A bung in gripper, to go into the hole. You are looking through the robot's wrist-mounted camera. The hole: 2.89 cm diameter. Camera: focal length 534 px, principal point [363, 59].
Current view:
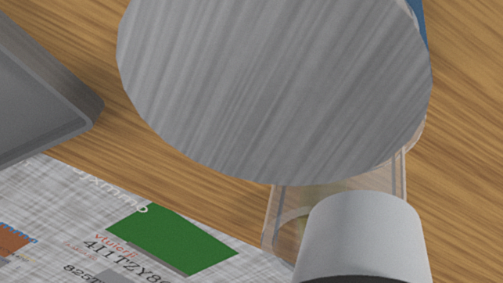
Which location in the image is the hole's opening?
[334, 249]
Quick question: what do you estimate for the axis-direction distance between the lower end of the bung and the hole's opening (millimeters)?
1.0 mm
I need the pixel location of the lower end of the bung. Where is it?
[364, 225]
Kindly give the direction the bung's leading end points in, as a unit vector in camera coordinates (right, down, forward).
[0.03, -0.62, 0.79]
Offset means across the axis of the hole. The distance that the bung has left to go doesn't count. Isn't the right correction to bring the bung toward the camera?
No
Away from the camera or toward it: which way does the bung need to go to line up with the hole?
away
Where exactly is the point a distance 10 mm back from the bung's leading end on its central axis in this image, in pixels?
[362, 268]
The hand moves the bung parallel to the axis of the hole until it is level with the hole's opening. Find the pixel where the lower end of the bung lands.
[364, 221]
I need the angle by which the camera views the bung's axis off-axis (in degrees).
55.5°
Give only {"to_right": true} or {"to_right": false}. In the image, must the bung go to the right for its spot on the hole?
{"to_right": false}
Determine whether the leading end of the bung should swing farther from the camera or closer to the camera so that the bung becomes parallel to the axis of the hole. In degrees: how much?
0.0°
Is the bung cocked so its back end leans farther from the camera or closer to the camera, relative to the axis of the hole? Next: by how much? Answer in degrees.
0.0°
